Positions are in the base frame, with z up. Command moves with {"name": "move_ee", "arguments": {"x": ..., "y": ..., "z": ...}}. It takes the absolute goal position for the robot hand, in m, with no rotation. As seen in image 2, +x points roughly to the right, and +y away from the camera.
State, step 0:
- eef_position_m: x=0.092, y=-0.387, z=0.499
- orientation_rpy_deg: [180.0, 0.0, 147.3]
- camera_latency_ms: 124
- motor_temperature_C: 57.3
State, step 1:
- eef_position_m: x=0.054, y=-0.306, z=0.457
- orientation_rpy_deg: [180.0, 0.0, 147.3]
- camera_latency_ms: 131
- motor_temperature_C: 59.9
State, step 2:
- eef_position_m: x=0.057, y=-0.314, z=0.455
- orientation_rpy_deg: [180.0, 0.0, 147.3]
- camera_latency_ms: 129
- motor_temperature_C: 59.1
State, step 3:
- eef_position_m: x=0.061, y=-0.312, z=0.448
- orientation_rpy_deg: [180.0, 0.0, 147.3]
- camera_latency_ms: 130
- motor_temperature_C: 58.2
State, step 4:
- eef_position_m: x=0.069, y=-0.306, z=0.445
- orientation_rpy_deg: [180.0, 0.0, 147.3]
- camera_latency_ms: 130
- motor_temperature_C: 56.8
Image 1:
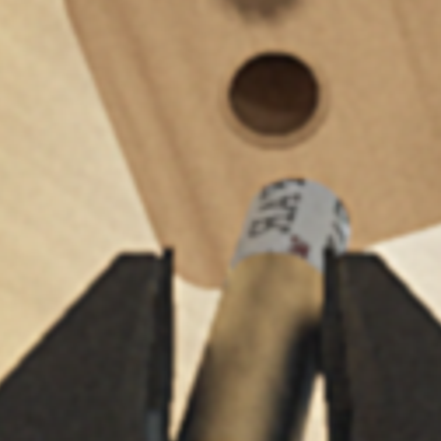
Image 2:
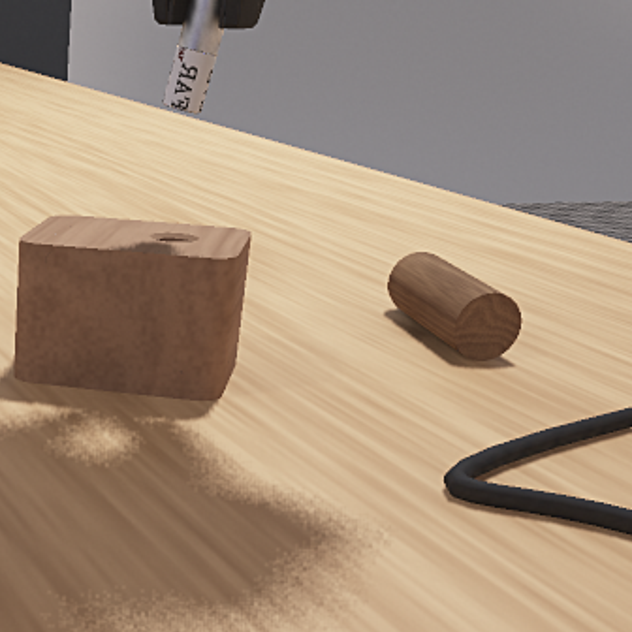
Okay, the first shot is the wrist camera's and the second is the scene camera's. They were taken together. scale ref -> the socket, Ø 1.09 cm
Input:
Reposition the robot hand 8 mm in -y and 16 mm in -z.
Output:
{"name": "move_ee", "arguments": {"x": 0.069, "y": -0.314, "z": 0.429}}
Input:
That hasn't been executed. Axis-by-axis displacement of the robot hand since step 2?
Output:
x=0.012, y=0.008, z=-0.010
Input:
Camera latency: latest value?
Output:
130 ms
